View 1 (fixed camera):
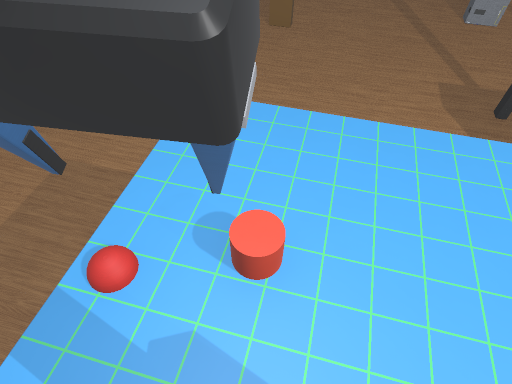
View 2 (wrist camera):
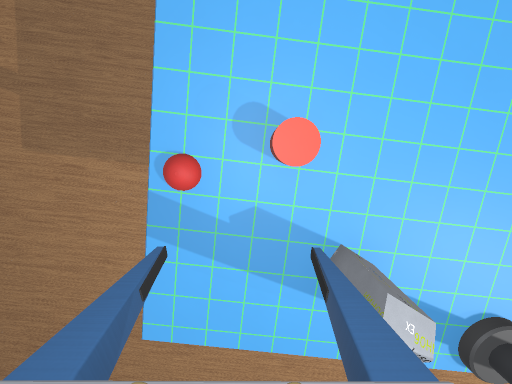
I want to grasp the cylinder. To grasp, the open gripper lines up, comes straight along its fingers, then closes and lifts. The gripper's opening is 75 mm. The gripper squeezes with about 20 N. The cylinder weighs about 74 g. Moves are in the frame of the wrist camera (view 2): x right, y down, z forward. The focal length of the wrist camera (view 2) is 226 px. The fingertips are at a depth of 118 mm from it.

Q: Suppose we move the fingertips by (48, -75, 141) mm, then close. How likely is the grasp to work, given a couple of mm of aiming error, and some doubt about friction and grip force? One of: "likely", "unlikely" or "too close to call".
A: too close to call
